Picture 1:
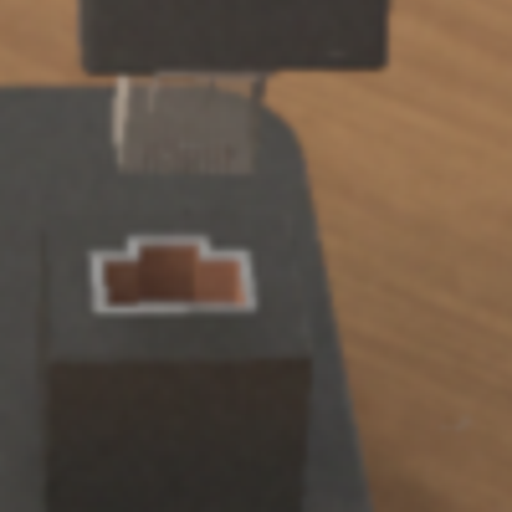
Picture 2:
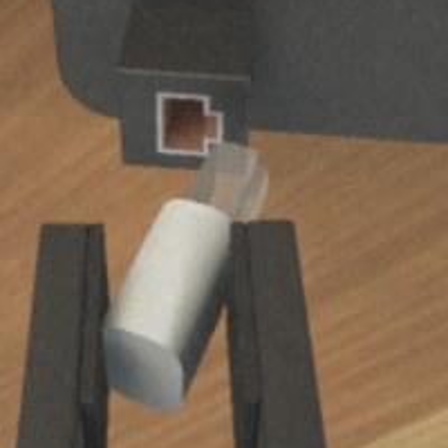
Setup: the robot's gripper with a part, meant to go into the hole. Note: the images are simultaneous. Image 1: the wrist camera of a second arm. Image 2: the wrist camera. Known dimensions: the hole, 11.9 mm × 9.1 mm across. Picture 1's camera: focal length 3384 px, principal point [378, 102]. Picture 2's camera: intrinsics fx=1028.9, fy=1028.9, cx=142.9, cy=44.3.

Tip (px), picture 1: [183, 146]
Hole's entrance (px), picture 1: [172, 282]
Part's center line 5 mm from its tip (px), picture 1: [188, 107]
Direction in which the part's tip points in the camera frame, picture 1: [-0.13, 0.67, 0.73]
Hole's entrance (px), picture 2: [183, 124]
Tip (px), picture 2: [235, 168]
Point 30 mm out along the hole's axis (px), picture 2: [160, 269]
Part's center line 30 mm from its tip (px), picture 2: [163, 319]
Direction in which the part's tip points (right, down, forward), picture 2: [0.40, -0.61, 0.68]
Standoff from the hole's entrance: 0.8 cm
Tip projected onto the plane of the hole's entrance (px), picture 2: [239, 134]
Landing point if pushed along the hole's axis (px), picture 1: [179, 220]
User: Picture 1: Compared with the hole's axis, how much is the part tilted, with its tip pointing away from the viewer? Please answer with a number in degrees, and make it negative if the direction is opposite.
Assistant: 15
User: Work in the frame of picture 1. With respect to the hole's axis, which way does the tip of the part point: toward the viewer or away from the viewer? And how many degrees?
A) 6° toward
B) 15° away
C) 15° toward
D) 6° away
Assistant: B
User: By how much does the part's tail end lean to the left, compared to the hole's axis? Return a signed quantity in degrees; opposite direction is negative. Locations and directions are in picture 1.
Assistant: -3
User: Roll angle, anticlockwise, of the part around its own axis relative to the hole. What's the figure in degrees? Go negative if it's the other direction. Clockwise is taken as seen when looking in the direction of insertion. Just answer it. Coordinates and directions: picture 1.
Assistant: 0
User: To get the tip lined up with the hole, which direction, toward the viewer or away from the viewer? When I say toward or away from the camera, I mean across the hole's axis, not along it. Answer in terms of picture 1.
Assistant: Toward
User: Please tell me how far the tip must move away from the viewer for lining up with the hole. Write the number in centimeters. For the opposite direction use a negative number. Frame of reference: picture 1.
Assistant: -0.9
